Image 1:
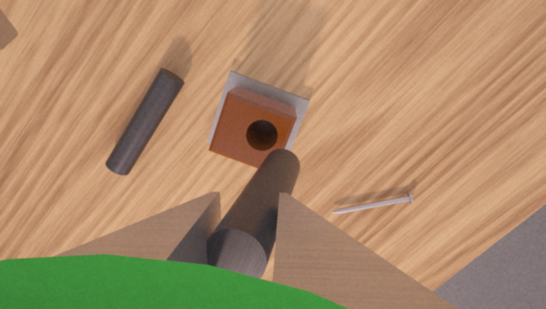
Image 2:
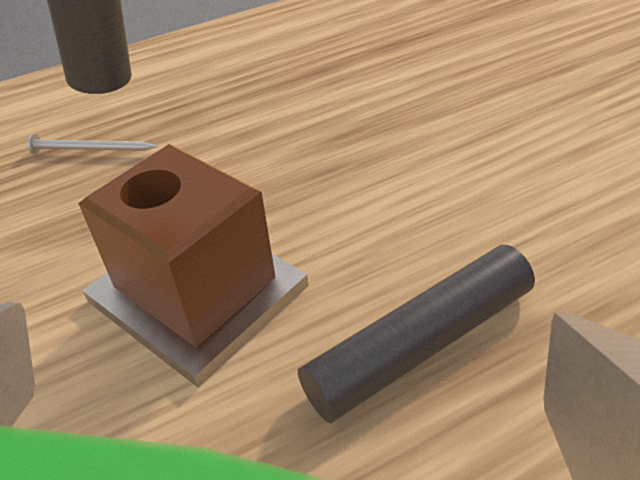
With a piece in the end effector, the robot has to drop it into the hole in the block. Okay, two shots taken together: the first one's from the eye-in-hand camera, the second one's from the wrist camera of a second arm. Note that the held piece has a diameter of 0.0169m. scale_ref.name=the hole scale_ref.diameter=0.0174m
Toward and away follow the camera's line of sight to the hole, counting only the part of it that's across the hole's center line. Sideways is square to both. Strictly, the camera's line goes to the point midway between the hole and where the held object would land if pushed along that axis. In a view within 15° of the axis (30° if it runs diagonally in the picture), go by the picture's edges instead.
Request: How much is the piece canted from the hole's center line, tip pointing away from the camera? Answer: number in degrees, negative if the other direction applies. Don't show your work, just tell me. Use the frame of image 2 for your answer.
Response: 5
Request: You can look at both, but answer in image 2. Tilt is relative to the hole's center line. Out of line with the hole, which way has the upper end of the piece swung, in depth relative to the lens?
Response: Toward the lens
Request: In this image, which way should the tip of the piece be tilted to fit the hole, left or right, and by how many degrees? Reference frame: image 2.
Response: Right, 7 degrees
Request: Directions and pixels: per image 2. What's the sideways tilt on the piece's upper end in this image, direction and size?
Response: Right, 7°
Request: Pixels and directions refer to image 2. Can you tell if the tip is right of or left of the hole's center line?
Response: Left
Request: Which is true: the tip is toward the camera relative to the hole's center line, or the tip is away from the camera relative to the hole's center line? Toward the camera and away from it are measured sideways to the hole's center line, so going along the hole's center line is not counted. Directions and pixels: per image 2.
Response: Away
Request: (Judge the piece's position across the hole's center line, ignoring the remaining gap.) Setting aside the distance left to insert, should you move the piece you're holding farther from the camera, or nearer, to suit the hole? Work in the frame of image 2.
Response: Nearer
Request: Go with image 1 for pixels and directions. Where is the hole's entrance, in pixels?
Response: (261, 135)
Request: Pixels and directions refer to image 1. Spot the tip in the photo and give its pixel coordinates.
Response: (282, 166)
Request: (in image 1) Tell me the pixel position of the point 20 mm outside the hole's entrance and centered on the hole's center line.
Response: (258, 144)
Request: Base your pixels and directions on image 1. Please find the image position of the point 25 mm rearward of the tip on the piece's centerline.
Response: (271, 186)
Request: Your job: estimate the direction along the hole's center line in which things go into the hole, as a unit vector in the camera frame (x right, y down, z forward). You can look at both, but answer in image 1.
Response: [0.05, -0.29, 0.96]
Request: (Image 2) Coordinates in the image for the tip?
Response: (98, 75)
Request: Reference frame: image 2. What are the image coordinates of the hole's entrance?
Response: (150, 188)
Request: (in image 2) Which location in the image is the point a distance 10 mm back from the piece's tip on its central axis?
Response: (92, 41)
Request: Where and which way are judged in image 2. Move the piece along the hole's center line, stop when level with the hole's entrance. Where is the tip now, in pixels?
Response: (129, 166)
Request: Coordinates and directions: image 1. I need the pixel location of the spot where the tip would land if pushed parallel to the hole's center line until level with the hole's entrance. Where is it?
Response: (282, 148)
